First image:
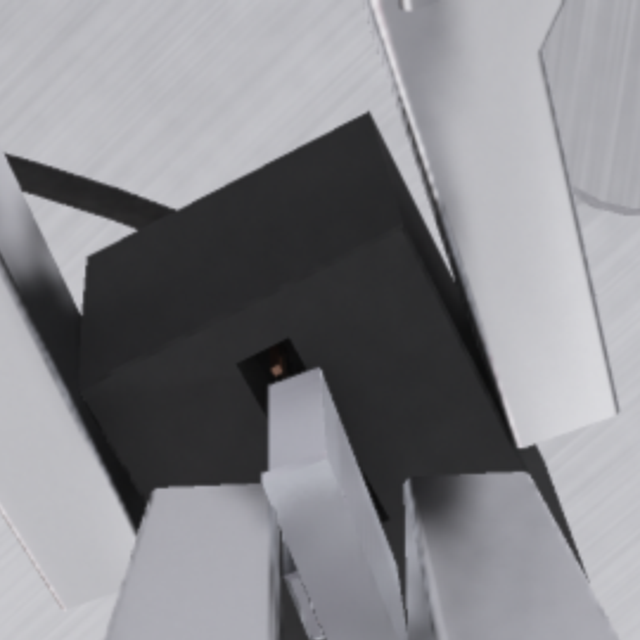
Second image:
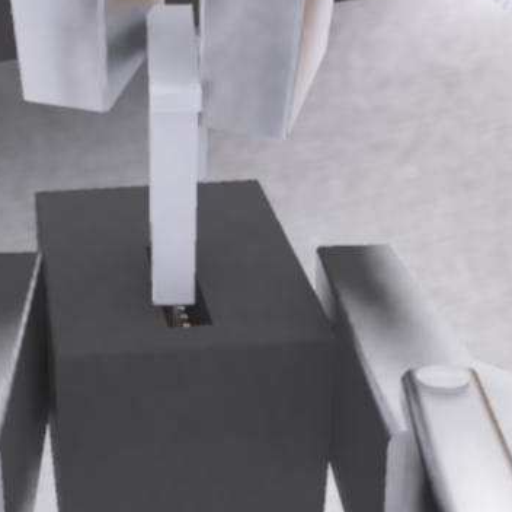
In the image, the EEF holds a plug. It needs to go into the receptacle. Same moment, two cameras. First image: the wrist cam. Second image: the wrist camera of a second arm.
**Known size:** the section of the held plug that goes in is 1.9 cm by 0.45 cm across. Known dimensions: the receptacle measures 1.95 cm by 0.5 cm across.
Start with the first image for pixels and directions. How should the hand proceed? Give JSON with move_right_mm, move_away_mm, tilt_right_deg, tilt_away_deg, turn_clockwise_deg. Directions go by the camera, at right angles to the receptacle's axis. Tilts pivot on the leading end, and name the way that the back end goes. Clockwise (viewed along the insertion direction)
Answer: {"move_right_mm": -1.2, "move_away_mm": -2.1, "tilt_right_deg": 1, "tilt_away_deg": 8, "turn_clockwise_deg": -6}
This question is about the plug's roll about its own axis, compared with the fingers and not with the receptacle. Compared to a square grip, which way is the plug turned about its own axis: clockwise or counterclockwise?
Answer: counterclockwise
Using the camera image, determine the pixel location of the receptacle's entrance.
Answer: (314, 443)
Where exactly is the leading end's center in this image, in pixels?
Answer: (333, 476)
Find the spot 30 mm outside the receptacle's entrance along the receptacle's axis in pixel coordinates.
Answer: (341, 621)
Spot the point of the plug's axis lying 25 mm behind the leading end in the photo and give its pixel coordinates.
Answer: (343, 586)
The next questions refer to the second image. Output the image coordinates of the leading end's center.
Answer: (170, 256)
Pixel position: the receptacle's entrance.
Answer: (177, 283)
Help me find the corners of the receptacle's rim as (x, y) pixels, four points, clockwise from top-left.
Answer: (145, 247), (185, 244), (213, 324), (168, 328)
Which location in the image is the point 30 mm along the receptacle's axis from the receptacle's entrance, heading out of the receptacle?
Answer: (179, 31)
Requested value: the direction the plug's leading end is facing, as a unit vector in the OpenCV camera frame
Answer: [0.00, 0.79, 0.61]
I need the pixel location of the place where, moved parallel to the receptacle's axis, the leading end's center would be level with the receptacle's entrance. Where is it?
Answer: (170, 274)
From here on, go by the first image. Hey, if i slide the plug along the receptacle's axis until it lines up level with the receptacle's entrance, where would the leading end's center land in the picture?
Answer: (331, 463)
